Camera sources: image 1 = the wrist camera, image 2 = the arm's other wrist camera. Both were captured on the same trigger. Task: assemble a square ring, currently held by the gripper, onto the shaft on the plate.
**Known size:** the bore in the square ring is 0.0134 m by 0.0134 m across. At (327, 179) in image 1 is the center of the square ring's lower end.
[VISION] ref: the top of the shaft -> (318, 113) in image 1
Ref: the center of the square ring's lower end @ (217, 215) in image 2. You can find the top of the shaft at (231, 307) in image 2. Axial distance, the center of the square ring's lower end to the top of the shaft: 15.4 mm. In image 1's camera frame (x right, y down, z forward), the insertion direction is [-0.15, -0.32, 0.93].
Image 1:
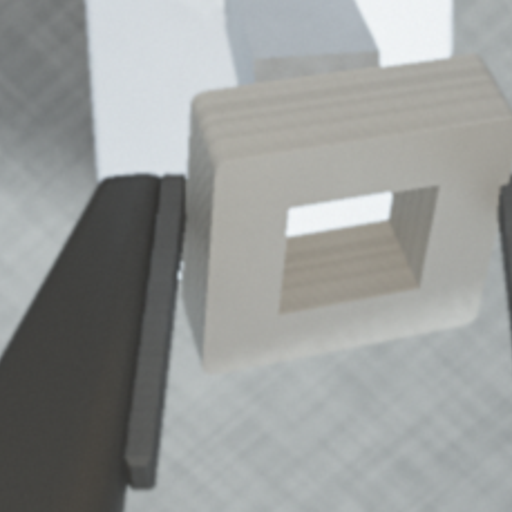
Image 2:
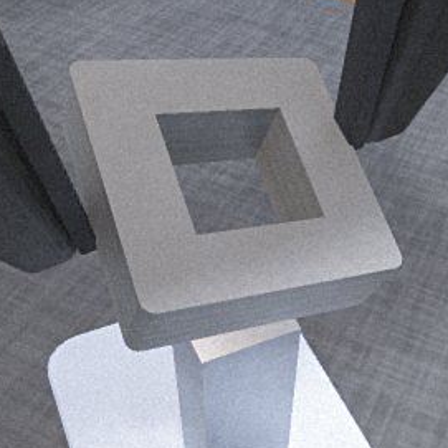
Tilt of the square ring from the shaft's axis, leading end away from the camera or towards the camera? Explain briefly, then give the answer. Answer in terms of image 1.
If it were straight, the square ring would be seen about 28° from end-on
It's seen about 49° from end-on
Its rear end leans 49 - 28 = 21° away from the camera, so its leading end points towards the camera
Answer: towards
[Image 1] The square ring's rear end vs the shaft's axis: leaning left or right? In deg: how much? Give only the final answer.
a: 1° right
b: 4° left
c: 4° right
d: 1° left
c
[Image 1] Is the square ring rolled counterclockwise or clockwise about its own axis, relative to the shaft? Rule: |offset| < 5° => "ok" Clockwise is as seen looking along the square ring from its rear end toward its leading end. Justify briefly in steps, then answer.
Across its leading end, its midline runs from (184, 202) to (461, 157)
Matched to the shaft, that would run from (184, 205) to (462, 154)
So it's rolled about 2° clockwise
Answer: ok
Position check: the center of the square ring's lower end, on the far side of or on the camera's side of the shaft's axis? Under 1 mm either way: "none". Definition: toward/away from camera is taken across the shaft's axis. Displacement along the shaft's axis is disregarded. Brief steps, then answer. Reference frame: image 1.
Image 1: leading end at (327, 179), shaft at (318, 113)
Image 2: leading end at (217, 215), shaft at (231, 307)
Let g be the gap along the axis, d the offset away from image 1's camera, and s the offset to the right in image 1
s ≈ -1.2 mm
In image 1 it looks 5.9 mm out along the axis: 0.43 g + 0.9 d + 0.01 s = 5.9
In image 2 it looks 9.8 mm out along the axis: 0.65 g - 0.6 d + 0.47 s = 9.8
Solving: g = 15.3 mm, d = -0.7 mm
Answer: none
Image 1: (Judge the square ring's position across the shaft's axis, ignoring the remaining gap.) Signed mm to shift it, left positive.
-1.2 mm
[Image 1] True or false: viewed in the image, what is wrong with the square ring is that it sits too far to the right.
False
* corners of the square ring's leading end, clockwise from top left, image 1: (189, 90), (484, 49), (441, 253), (179, 301)
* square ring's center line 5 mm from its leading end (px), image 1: (344, 218)
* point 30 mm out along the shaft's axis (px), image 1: (368, 261)
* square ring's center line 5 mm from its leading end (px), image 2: (230, 188)
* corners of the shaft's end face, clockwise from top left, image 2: (165, 286), (258, 258), (301, 328), (201, 362)
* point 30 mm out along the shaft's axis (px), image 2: (229, 94)
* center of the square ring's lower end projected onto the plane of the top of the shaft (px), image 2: (220, 308)
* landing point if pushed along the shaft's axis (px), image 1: (305, 110)
